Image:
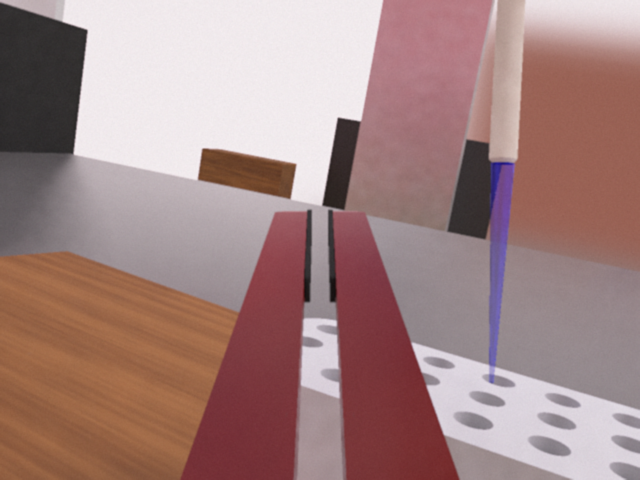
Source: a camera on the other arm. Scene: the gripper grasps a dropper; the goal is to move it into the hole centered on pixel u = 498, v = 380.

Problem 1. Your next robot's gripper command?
Tilt the dropper's top 9 degrees right and 8 degrees closer to the camera, pivoting on its tip. Move the dropper 1.6 mm right and 9.0 mm farther from the camera. Then push it straight in.
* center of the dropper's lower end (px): (491, 382)
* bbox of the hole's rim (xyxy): [481, 374, 515, 387]
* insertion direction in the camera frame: [-0.17, 0.97, 0.16]
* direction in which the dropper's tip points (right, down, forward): [-0.06, 1.00, -0.02]
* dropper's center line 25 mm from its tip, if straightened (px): (514, 281)
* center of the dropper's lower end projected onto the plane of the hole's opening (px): (489, 390)
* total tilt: 12 degrees
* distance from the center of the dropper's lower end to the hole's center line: 9.2 mm
